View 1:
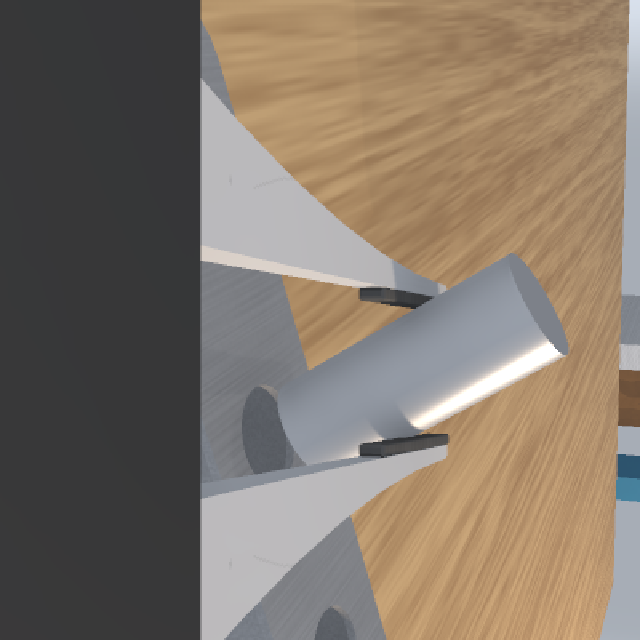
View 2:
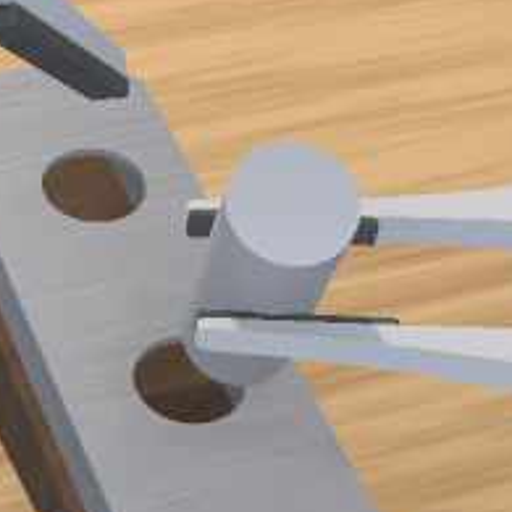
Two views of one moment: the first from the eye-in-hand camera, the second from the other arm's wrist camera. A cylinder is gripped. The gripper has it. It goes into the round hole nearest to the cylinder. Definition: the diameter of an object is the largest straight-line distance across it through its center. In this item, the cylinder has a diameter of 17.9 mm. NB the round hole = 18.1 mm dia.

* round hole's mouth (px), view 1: x=269, y=435
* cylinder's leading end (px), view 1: x=311, y=430
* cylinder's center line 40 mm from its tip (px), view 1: x=516, y=316
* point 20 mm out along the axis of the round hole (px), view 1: x=371, y=421
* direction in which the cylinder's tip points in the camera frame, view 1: [-0.83, 0.46, 0.33]
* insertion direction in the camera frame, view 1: [-0.92, 0.14, 0.36]
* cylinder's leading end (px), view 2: x=238, y=331
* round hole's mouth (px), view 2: x=189, y=379
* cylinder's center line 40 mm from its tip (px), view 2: x=287, y=217
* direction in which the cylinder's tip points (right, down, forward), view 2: [-0.08, 0.28, 0.96]
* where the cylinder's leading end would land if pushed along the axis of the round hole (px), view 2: x=227, y=380
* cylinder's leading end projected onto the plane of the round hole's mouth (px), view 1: x=251, y=438
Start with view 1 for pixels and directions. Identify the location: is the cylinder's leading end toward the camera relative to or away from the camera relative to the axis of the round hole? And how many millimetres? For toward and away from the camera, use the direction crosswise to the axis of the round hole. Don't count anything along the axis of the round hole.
toward, 6.1 mm
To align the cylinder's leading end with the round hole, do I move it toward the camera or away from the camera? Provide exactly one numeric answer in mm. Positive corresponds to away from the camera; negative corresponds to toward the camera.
6.1
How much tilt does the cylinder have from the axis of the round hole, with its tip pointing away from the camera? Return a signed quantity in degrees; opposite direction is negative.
0
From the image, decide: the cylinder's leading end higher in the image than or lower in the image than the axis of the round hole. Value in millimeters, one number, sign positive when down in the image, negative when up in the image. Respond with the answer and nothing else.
0.1
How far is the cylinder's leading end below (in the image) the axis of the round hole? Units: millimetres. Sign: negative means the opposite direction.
0.1
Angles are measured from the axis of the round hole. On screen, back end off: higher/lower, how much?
Higher, 19°
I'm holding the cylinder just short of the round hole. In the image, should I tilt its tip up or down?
Up
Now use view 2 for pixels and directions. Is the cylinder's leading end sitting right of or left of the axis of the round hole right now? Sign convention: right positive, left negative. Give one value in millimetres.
5.9
